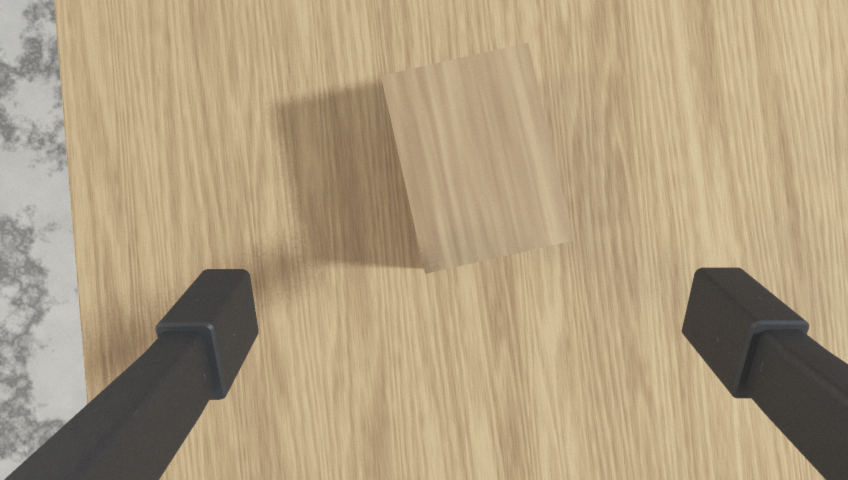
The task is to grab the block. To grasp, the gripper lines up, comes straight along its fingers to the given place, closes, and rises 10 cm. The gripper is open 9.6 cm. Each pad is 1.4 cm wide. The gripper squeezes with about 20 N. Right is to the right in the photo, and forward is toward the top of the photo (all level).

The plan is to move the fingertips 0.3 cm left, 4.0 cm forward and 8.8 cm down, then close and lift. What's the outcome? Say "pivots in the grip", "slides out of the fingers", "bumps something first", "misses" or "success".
success

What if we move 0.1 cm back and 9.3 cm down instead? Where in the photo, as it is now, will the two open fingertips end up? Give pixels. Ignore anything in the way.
(330, 284) and (571, 283)

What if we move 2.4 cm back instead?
(254, 413) and (688, 412)

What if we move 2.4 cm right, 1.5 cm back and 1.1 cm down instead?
(368, 360) and (764, 358)

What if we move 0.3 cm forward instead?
(255, 291) and (686, 289)

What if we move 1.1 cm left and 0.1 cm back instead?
(204, 307) and (636, 306)

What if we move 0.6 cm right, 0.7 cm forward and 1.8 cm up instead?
(257, 274) and (765, 273)

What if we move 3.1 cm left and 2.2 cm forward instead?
(118, 205) and (547, 204)
